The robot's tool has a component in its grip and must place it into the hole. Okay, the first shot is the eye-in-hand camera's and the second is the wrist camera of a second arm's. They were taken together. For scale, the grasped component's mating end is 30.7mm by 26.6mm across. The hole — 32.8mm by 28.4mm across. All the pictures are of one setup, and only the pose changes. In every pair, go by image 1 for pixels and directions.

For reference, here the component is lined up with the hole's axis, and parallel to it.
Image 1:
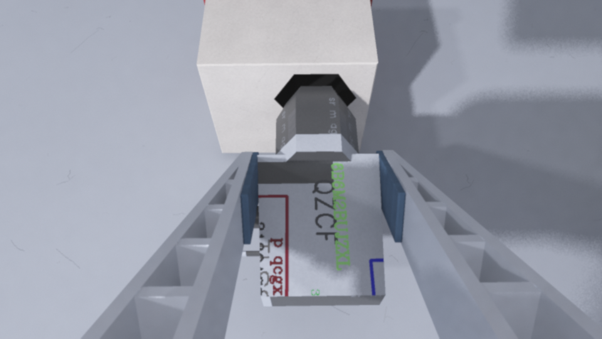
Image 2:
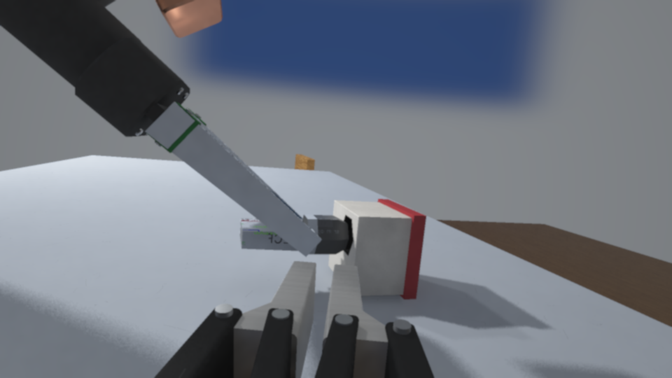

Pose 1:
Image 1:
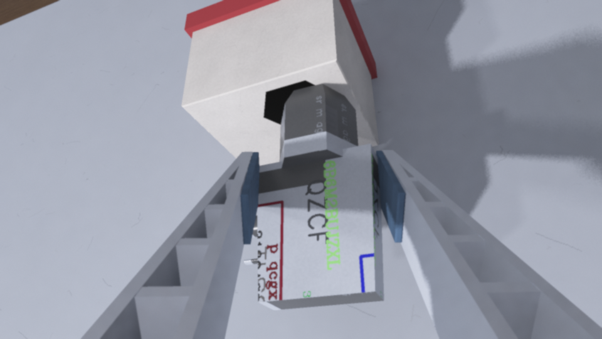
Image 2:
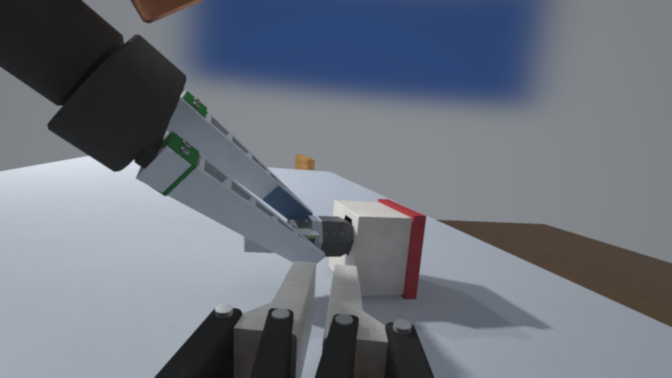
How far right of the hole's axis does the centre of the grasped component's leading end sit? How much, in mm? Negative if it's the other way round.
6.7

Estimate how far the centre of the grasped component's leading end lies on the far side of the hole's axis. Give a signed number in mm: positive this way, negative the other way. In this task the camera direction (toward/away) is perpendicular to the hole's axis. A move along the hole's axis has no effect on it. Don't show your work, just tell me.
-3.5

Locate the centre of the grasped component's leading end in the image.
(316, 102)

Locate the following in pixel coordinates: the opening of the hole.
(300, 107)

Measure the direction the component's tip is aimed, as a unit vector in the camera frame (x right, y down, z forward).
[0.00, -0.87, 0.49]

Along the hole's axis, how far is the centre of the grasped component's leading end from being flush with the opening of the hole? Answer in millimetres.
0.3 mm

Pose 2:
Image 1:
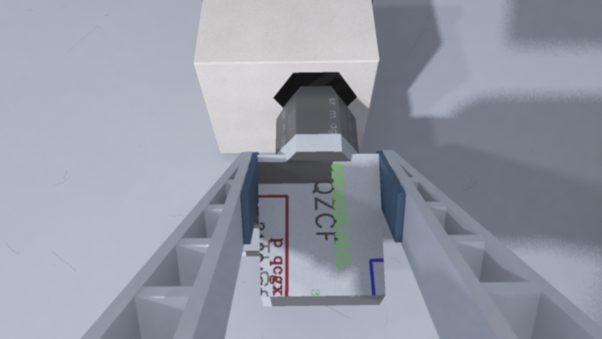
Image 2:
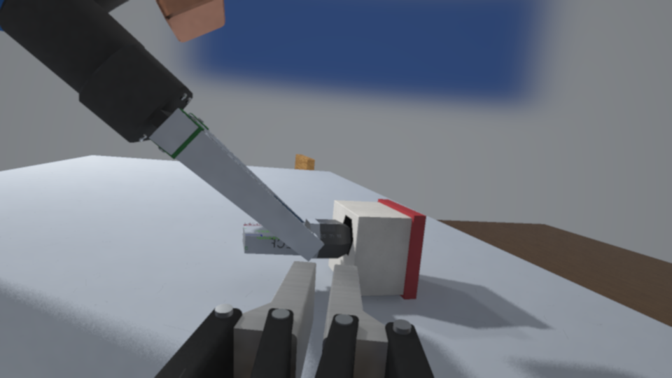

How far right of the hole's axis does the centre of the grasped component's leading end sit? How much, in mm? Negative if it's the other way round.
0.0

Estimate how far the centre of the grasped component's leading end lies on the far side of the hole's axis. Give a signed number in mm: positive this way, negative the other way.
3.2

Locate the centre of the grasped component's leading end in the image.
(315, 102)

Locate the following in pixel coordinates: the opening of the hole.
(315, 97)

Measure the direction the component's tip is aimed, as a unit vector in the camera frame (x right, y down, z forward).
[-0.01, -0.86, 0.50]

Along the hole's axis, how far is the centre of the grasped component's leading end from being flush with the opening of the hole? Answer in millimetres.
0.2 mm

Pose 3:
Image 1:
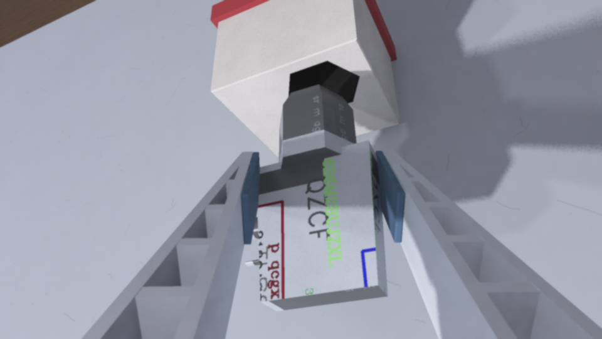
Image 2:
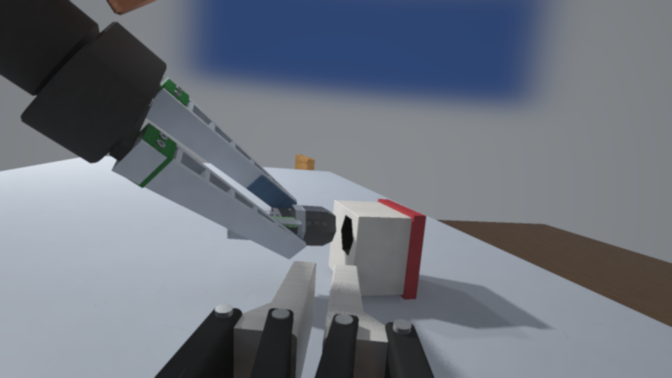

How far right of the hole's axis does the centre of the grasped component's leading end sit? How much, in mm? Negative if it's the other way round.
-3.7

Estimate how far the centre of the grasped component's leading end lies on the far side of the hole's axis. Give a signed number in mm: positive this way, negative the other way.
-4.9

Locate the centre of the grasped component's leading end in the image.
(314, 104)

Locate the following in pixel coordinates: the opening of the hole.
(322, 88)

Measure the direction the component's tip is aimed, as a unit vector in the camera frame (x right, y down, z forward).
[-0.02, -0.85, 0.53]

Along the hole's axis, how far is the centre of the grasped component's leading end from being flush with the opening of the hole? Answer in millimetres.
12.0 mm

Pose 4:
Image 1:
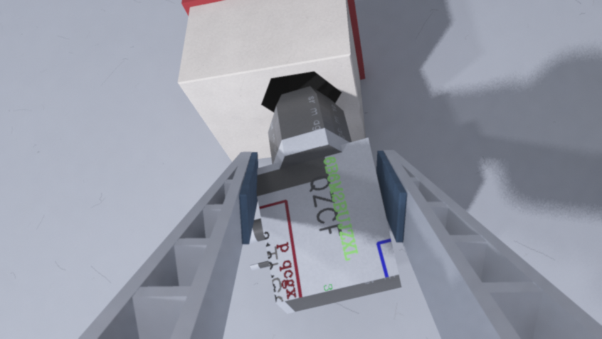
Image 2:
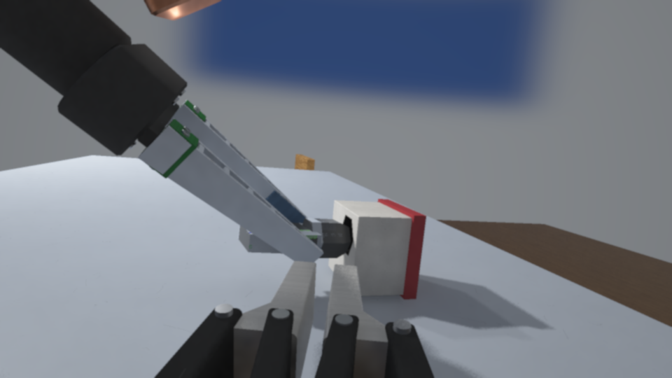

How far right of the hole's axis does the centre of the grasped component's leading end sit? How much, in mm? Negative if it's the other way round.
0.6

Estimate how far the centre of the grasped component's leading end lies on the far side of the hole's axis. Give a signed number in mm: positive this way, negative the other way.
2.9

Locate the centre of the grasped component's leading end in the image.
(302, 106)

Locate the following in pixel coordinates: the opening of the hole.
(300, 98)

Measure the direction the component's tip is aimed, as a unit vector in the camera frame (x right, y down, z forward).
[-0.15, -0.81, 0.56]

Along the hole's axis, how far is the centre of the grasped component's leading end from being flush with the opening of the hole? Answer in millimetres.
1.9 mm

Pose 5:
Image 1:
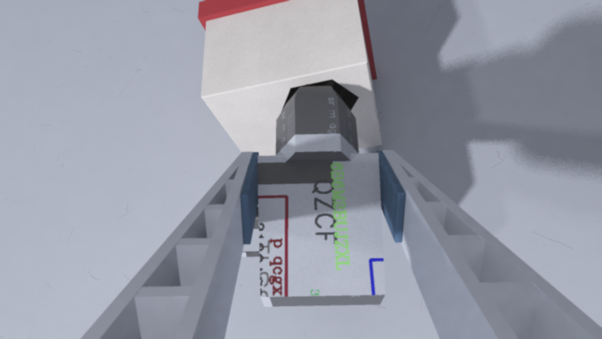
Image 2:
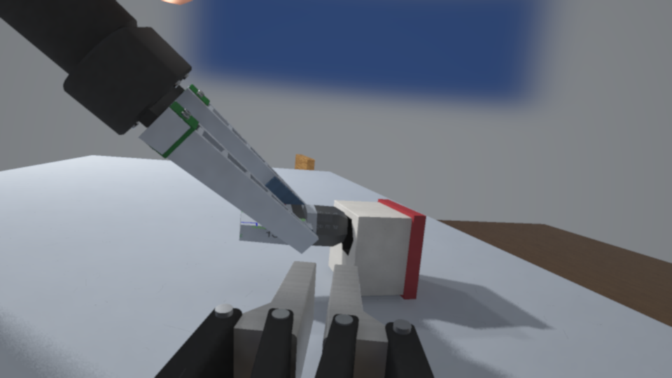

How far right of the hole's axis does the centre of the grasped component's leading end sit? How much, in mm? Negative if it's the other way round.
-1.4

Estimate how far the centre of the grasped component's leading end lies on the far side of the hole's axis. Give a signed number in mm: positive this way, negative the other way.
-5.9

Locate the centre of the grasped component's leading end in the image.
(315, 102)

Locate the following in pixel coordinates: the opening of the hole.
(319, 105)

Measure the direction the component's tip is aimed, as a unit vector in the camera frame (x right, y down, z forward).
[-0.01, -0.86, 0.50]

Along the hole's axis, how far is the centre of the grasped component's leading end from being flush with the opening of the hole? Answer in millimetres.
3.1 mm
